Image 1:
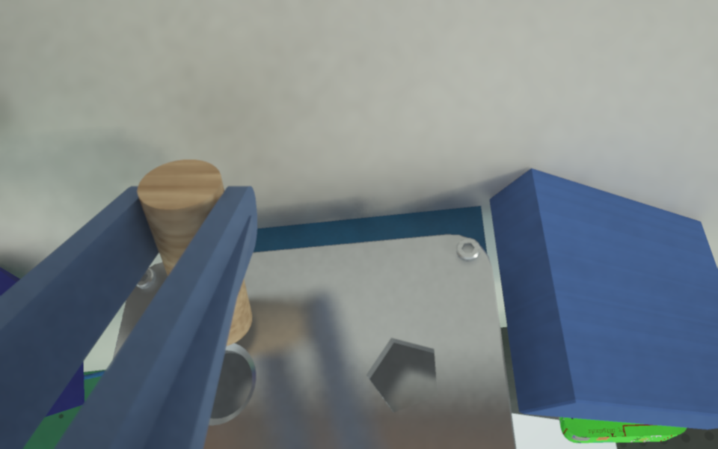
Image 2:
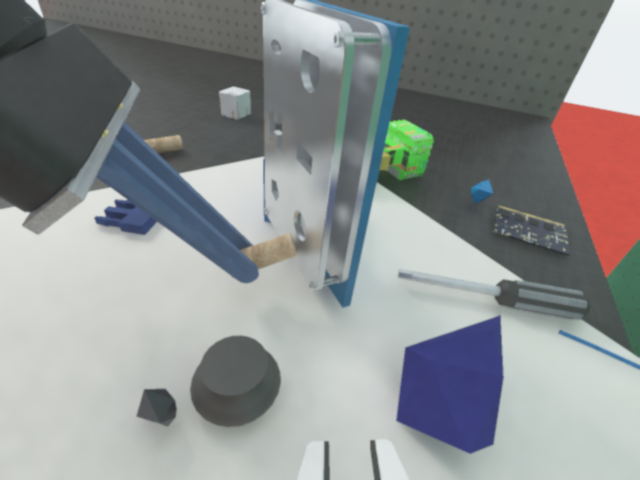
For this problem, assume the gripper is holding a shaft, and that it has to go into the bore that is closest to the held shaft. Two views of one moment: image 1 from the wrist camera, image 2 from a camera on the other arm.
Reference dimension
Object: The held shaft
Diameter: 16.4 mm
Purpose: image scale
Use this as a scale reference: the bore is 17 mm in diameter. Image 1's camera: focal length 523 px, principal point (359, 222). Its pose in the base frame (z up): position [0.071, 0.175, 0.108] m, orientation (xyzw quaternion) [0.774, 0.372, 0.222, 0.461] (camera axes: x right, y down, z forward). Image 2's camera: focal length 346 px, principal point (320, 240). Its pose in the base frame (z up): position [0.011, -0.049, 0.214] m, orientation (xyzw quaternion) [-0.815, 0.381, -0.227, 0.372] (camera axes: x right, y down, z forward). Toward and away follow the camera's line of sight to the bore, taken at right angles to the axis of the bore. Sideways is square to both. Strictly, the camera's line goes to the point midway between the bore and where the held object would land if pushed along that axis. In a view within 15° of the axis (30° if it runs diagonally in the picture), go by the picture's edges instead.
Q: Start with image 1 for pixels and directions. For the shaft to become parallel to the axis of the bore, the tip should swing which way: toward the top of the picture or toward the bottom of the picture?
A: up

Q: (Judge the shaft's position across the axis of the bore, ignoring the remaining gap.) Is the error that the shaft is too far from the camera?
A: Yes

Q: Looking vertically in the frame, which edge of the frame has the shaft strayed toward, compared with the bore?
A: The top edge
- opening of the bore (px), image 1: (217, 382)
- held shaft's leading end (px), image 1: (220, 321)
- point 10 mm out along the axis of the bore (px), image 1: (199, 373)
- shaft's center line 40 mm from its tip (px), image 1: (186, 204)
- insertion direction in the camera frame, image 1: [0.20, 0.47, 0.86]
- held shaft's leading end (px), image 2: (294, 244)
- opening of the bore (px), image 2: (299, 225)
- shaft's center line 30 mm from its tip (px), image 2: (251, 258)
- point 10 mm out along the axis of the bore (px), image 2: (285, 228)
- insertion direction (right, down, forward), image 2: [0.90, -0.21, 0.39]
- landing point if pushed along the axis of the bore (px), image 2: (298, 243)
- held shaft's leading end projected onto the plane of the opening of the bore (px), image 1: (225, 325)

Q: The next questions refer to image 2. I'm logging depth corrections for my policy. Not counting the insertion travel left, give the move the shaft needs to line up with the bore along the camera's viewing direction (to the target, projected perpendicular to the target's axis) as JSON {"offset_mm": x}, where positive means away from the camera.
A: {"offset_mm": -9.7}

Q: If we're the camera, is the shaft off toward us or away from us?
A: away from us
